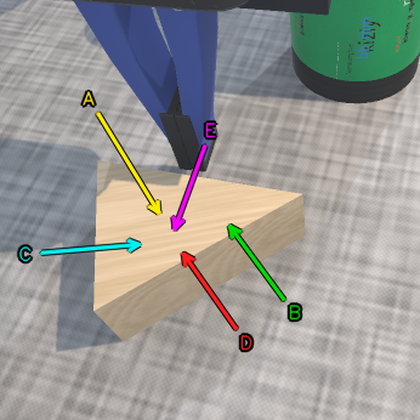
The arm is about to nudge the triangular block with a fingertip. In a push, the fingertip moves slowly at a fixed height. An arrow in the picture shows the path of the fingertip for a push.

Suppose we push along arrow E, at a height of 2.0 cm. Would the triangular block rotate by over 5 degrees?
No.
